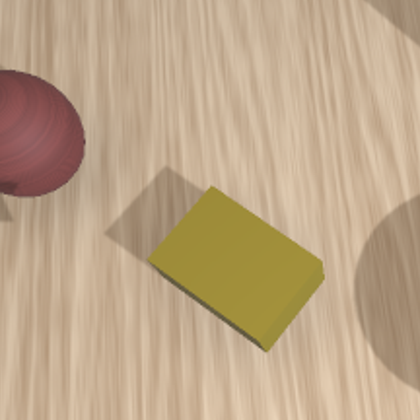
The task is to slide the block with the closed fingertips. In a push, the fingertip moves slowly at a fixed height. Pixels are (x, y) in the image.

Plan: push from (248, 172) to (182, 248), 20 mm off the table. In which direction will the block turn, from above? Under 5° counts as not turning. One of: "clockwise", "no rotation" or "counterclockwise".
counterclockwise
